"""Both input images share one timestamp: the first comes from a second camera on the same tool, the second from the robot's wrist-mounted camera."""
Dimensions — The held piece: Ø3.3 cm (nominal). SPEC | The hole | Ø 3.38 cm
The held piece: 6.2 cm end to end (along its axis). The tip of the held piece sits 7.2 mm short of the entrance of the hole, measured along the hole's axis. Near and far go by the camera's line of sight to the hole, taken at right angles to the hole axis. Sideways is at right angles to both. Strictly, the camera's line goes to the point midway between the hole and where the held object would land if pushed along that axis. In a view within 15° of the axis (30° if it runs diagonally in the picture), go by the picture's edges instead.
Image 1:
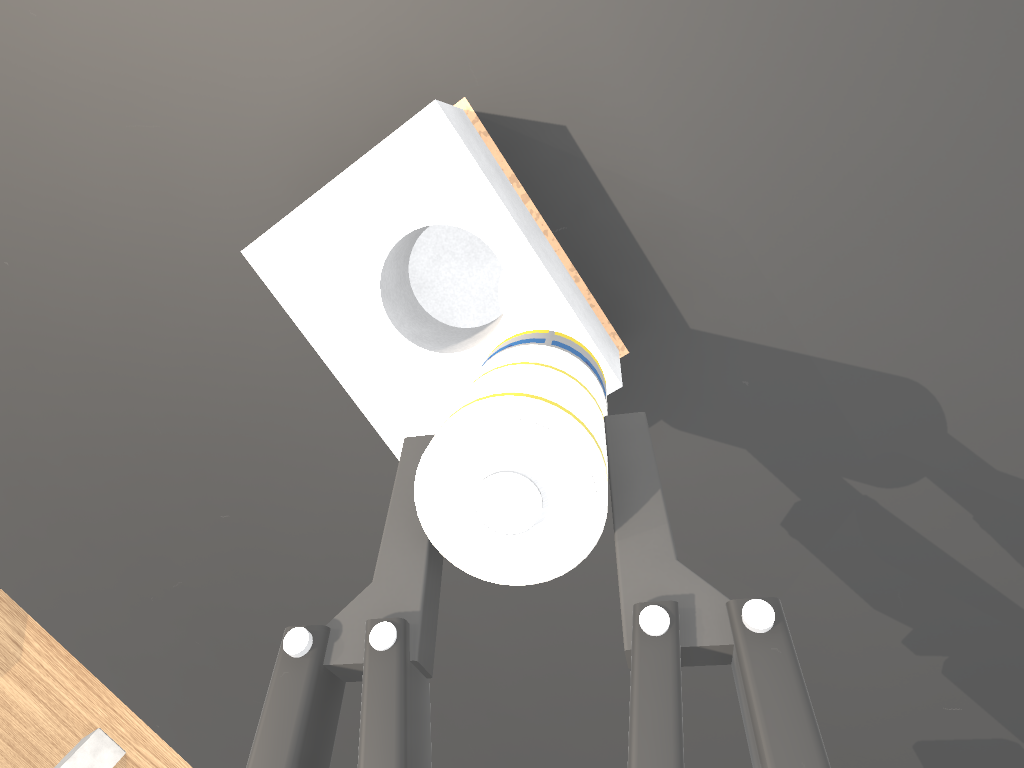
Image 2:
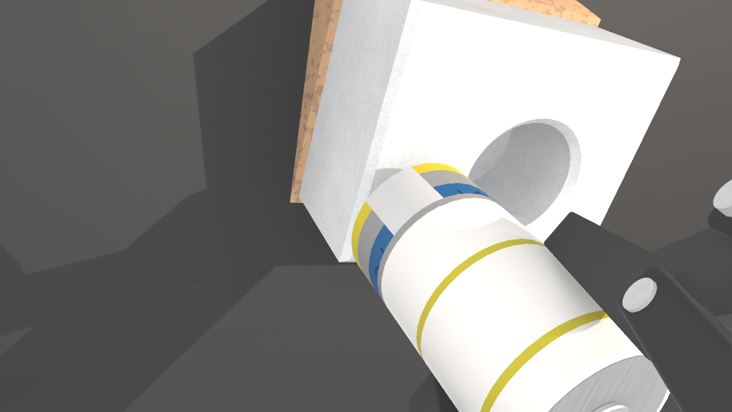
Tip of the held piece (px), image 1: (541, 392)
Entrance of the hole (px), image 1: (441, 292)
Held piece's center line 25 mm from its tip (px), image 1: (531, 427)
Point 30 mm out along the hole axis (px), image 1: (410, 318)
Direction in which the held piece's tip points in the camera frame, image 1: [0.13, -0.29, 0.95]
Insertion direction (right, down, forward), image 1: [0.12, -0.32, 0.94]
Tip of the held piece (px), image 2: (414, 224)
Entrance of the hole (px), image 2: (522, 184)
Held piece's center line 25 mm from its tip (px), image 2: (472, 288)
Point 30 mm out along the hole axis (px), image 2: (600, 245)
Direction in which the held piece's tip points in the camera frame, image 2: [-0.41, -0.50, 0.76]
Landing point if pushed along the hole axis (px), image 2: (401, 209)
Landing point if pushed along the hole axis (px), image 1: (543, 383)

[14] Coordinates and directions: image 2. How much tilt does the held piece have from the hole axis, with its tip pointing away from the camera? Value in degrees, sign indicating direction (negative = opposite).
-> -2

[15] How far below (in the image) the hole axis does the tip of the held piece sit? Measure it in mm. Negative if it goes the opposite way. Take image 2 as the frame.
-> +25.8

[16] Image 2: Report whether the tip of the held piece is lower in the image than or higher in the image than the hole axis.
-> Lower

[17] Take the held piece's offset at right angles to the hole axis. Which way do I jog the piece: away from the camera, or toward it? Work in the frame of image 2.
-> away

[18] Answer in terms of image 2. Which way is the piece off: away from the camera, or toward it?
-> toward

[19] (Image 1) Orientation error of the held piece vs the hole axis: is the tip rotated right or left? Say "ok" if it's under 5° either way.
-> ok

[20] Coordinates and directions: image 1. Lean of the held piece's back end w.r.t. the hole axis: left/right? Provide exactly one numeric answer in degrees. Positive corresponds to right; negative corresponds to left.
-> -2
